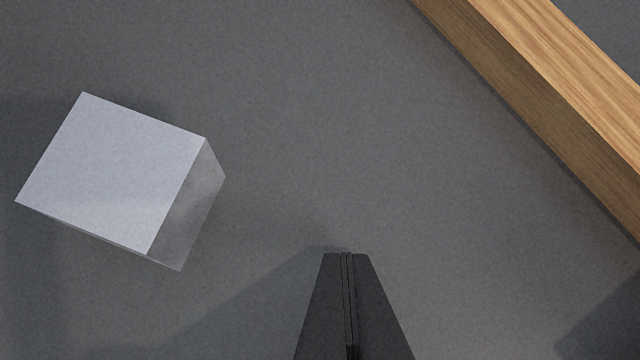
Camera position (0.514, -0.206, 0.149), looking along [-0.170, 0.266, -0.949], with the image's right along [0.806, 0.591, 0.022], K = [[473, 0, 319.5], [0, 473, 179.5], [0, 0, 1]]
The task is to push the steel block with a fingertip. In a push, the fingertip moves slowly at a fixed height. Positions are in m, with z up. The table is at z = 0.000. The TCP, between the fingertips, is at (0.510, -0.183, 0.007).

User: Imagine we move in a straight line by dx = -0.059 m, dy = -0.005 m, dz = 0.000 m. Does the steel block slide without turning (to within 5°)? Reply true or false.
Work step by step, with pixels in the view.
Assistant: The push goes from (345, 260) to (184, 163).
In the view, it goes mostly left.
The center of mass is at (134, 187). Projected to the push's height, it's at (144, 195).
The push's line passes above the center of mass.
Pushing left, above the center of mass, turns it counterclockwise.
Answer: false

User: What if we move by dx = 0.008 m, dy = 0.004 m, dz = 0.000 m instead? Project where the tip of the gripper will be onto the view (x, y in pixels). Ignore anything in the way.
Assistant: (375, 266)

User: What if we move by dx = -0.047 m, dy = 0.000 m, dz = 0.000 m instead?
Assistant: (224, 172)
